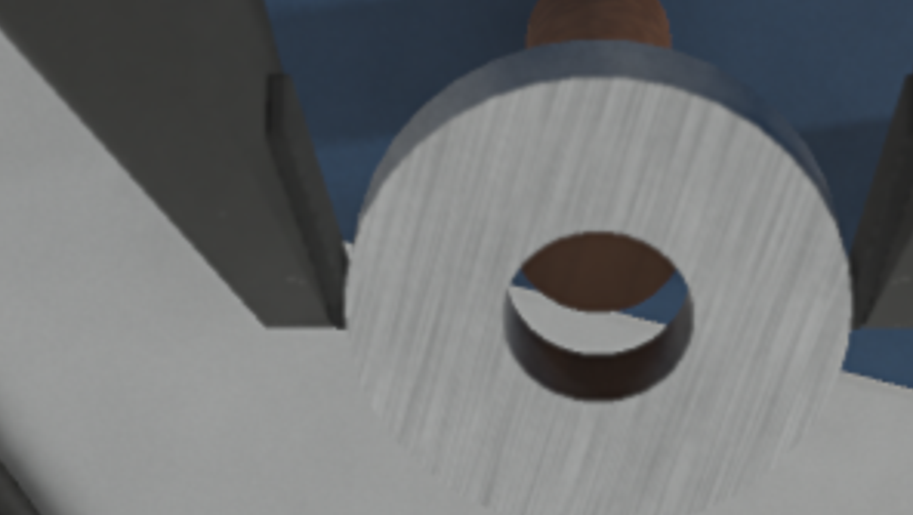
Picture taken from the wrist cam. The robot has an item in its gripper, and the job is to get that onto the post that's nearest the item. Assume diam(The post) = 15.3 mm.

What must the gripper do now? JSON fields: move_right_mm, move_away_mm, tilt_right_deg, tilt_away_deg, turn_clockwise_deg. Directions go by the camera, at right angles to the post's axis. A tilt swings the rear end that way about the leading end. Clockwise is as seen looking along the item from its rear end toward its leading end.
{"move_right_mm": 0.0, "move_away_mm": -0.3, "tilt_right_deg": 0, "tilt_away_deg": 0, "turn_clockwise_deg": 0}
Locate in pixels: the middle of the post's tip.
(598, 235)
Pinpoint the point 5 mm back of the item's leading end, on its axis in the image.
(598, 298)
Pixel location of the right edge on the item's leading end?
(840, 271)
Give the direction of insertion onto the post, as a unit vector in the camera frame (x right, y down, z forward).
[0.00, -0.55, 0.84]
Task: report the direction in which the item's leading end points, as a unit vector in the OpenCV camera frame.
[0.00, -0.55, 0.84]
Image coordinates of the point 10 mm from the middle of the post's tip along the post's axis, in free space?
(598, 286)
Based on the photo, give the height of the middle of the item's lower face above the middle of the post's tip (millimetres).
6.7 mm
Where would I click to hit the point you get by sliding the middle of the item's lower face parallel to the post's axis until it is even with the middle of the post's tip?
(598, 238)
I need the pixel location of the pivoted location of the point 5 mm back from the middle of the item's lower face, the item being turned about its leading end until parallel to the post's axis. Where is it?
(598, 298)
